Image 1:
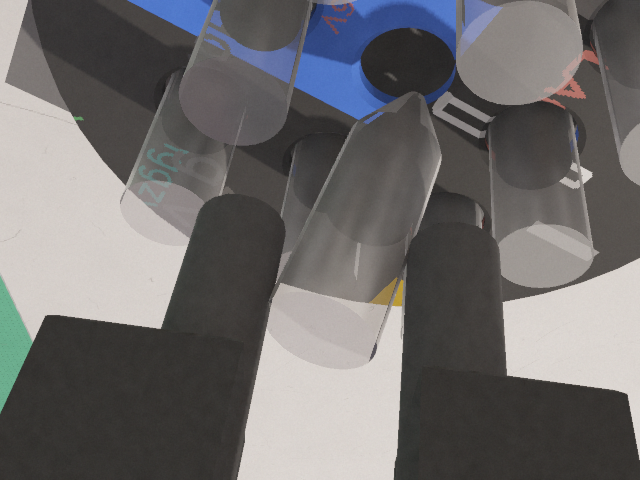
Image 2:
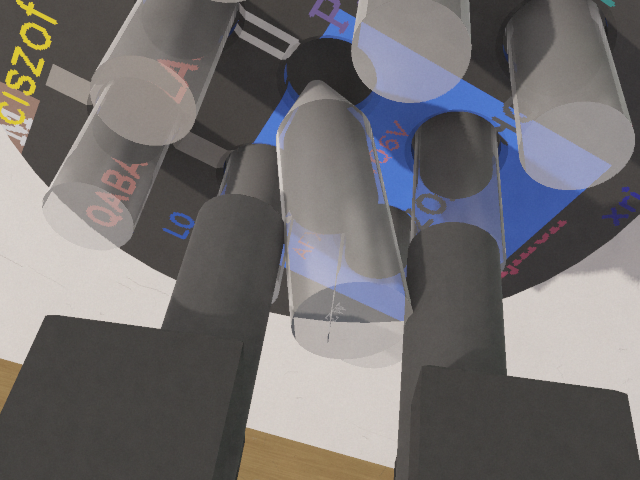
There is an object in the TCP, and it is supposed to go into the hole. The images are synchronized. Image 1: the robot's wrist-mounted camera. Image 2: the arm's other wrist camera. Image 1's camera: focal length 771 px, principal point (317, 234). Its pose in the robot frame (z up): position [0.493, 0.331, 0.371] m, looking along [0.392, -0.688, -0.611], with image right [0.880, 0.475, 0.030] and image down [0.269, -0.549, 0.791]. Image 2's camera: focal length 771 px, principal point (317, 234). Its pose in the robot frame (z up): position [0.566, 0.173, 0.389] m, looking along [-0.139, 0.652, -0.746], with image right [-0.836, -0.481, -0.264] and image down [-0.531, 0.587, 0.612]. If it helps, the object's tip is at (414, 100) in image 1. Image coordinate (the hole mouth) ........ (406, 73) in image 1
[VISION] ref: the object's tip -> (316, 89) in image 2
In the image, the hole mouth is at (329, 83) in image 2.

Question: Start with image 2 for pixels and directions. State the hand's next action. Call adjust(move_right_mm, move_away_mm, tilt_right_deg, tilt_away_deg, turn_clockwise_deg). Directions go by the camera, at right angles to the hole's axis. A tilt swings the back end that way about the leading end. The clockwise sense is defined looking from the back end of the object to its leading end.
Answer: adjust(2.2, 1.8, -12, 1, 0)
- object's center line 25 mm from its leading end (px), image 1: (379, 187)
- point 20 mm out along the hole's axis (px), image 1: (401, 141)
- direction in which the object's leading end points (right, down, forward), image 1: [0.32, -0.69, 0.65]
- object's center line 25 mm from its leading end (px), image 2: (329, 174)
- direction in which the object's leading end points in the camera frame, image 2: [-0.09, -0.70, 0.70]
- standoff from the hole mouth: 5.6 mm
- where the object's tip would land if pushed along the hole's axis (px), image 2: (319, 73)
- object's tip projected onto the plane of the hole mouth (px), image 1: (415, 83)
